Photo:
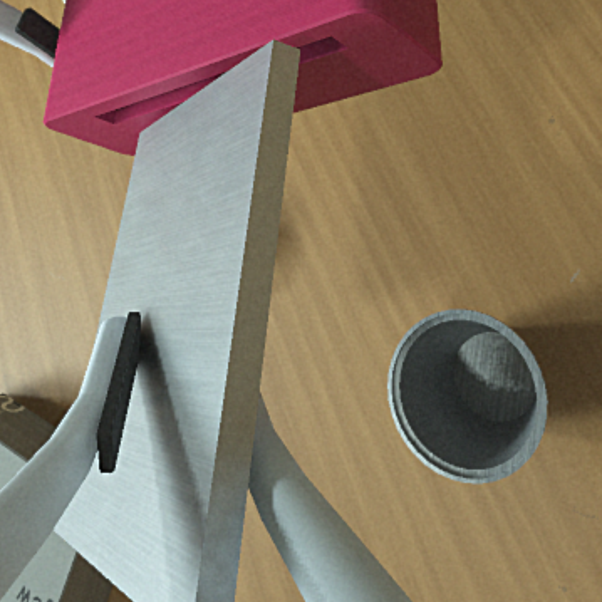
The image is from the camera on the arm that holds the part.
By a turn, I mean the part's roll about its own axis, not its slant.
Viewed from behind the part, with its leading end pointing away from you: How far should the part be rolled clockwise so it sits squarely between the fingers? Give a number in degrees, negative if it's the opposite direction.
-28

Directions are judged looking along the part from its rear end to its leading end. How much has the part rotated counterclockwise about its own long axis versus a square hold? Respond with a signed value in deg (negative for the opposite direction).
-28

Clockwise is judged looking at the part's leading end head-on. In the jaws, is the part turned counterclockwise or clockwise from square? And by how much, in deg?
counterclockwise, 28 degrees
